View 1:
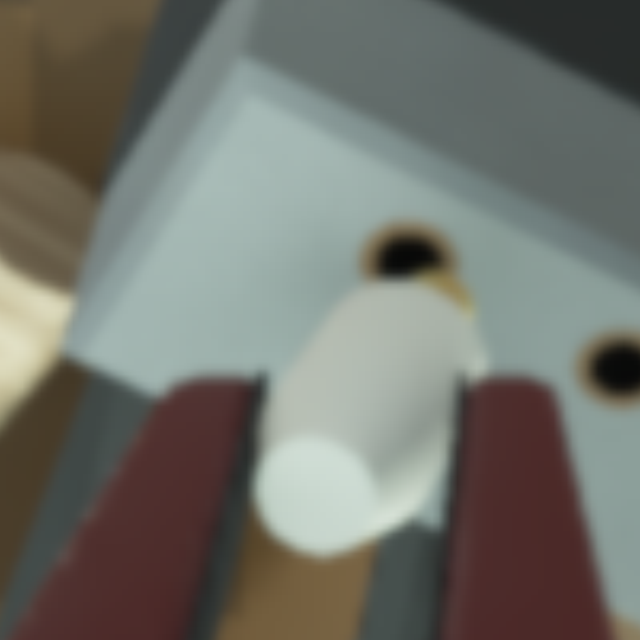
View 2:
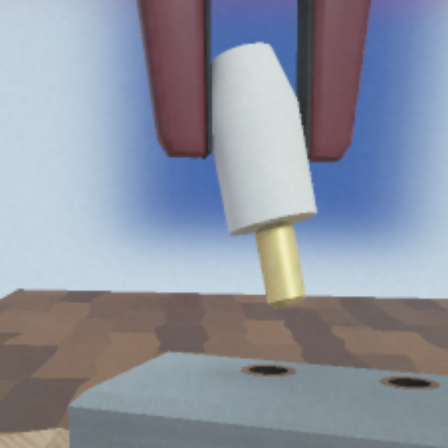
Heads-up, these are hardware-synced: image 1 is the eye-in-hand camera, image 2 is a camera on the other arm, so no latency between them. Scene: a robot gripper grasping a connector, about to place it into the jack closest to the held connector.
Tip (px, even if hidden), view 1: [441, 301]
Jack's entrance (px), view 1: [409, 262]
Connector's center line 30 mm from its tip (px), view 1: [326, 480]
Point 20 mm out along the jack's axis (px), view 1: [390, 419]
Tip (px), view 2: [287, 305]
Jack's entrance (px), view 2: [268, 370]
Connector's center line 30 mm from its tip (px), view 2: [245, 74]
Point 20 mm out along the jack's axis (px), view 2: [275, 219]
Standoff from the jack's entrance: 8.6 mm
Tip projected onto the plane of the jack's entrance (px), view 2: [284, 366]
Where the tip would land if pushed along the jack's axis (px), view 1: [447, 237]
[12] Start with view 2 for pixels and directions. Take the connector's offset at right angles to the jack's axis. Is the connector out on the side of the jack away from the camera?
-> Yes
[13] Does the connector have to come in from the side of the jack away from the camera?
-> Yes
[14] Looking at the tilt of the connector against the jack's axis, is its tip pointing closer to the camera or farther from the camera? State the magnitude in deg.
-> Closer, 8°
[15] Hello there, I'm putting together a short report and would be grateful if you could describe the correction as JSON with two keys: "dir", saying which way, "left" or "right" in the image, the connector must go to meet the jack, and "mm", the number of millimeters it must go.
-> {"dir": "left", "mm": 2.3}
